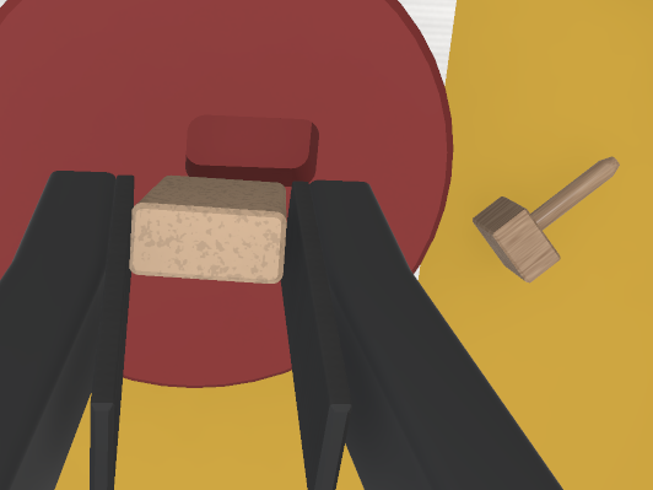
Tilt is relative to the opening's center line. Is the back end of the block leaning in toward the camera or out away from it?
toward
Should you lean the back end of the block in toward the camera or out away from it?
away
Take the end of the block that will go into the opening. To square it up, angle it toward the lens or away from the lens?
Toward the lens
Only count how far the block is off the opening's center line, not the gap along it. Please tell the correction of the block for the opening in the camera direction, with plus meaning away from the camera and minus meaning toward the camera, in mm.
-1.4 mm
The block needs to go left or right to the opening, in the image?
Right
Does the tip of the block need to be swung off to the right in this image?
No.
